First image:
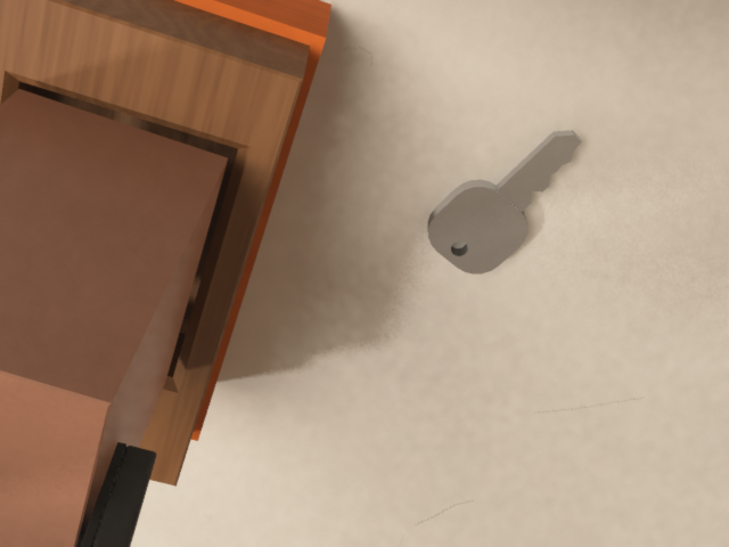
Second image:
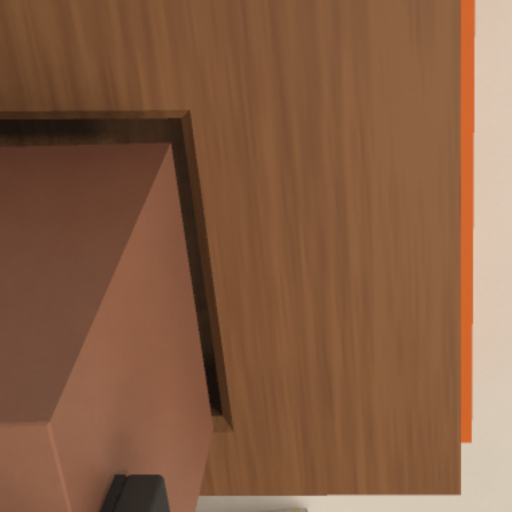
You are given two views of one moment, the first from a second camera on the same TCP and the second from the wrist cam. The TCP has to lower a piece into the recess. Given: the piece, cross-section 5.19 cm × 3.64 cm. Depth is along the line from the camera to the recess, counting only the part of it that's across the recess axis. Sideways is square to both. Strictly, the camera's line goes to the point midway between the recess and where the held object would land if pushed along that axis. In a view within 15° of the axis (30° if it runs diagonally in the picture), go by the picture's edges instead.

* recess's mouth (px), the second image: (79, 285)
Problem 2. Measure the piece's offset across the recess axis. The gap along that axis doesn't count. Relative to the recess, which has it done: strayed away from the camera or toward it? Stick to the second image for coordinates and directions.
away
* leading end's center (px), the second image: (77, 300)
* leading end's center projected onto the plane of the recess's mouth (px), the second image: (81, 293)
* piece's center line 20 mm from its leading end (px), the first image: (61, 306)
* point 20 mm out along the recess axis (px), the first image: (70, 307)
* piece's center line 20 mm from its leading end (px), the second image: (43, 371)
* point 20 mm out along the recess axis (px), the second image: (39, 355)
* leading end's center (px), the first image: (98, 248)
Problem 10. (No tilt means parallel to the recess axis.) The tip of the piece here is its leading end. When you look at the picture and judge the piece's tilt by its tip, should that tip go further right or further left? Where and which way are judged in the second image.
The tip should go further right.
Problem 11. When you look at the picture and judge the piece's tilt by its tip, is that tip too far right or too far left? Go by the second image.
The tip is too far left.
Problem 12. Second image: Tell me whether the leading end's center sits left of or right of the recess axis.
right
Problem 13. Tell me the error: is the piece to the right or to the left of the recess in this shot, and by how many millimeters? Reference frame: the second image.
To the right, 1 millimeter
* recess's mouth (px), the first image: (100, 248)
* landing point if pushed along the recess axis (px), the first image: (101, 242)
